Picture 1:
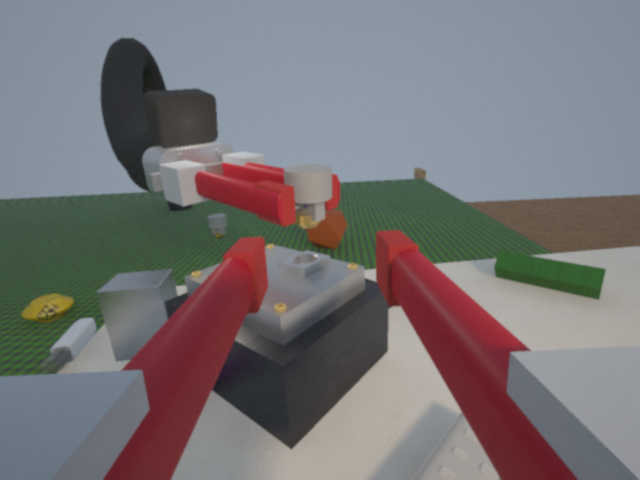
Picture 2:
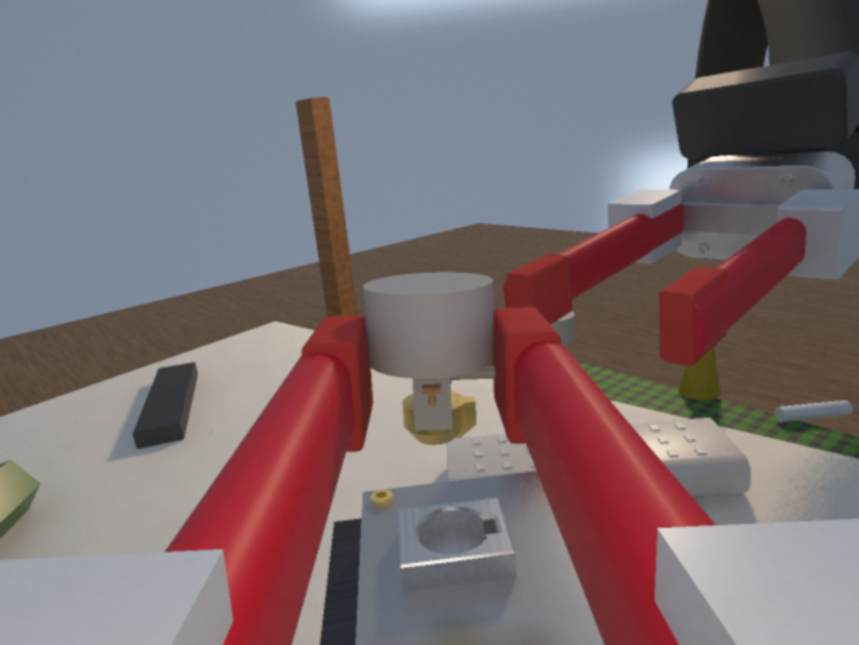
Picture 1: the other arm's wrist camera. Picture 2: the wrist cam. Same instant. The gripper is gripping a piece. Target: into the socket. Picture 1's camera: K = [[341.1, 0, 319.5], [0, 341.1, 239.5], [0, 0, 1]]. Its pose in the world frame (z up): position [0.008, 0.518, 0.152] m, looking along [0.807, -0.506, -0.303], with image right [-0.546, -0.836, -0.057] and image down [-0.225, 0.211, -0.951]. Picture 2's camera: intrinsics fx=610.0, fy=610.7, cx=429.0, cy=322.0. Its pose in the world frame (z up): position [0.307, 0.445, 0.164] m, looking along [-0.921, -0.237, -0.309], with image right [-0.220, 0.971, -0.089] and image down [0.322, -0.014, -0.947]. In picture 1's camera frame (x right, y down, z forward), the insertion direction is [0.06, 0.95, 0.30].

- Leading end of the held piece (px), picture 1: (309, 225)
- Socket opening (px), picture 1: (305, 258)
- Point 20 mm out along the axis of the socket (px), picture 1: (303, 229)
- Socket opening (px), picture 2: (452, 529)
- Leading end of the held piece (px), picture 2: (435, 437)
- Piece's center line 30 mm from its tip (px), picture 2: (429, 309)
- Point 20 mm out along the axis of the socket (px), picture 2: (445, 453)
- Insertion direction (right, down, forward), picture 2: [0.09, 0.95, 0.31]
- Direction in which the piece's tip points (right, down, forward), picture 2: [0.05, 0.97, 0.23]
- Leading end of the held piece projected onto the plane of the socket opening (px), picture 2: (443, 519)
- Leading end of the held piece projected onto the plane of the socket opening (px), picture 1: (312, 258)
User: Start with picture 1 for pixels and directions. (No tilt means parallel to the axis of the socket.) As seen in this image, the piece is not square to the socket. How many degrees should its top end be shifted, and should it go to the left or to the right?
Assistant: 2 degrees, to the left
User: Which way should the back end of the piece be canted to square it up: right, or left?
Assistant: It should be canted left.
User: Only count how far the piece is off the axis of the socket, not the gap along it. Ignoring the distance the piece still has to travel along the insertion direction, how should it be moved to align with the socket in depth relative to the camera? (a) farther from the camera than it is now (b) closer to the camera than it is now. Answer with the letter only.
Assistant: a
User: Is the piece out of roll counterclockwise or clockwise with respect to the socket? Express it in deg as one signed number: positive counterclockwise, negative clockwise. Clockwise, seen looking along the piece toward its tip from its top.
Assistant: -5
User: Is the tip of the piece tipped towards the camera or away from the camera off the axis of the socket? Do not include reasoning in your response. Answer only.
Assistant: Away
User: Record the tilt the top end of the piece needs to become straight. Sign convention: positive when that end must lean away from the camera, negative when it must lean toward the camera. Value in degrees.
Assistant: 5°
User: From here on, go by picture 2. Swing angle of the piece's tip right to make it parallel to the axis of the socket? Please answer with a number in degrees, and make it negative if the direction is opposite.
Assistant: 3
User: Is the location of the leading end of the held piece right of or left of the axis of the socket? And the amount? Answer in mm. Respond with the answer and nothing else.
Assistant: Left, 1.9 mm
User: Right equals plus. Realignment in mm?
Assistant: 1.9 mm
